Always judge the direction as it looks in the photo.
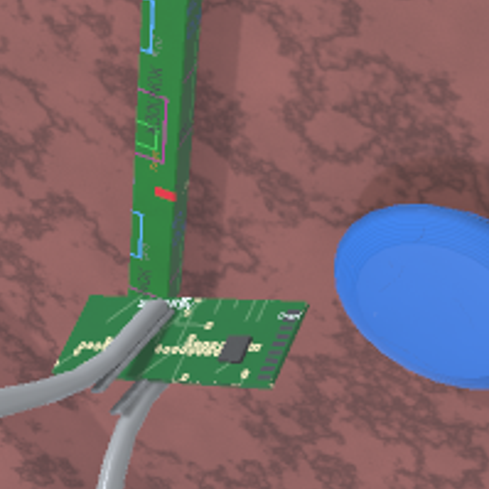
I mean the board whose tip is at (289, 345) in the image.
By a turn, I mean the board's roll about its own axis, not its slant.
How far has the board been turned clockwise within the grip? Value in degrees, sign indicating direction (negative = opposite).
-15
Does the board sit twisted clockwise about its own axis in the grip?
no
